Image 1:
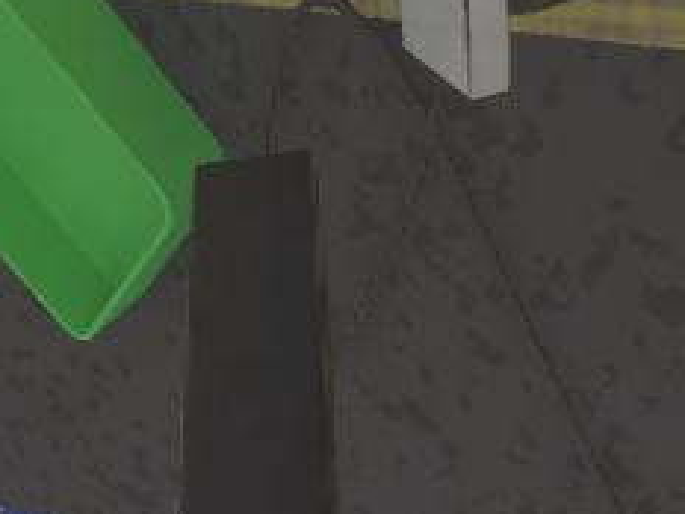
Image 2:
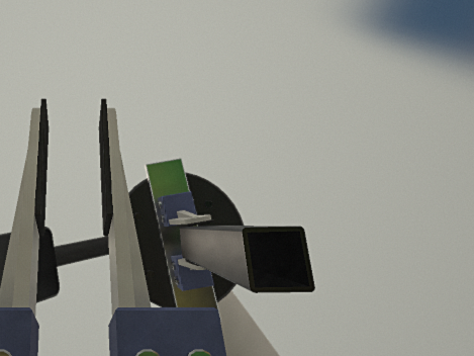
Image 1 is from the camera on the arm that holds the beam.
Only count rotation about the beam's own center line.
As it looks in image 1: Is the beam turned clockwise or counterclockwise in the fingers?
Counterclockwise
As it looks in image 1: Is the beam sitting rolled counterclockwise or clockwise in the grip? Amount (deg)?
8° counterclockwise
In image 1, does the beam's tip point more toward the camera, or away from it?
Away
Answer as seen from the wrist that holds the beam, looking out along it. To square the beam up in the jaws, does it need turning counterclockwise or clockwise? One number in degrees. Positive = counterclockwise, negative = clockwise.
-8
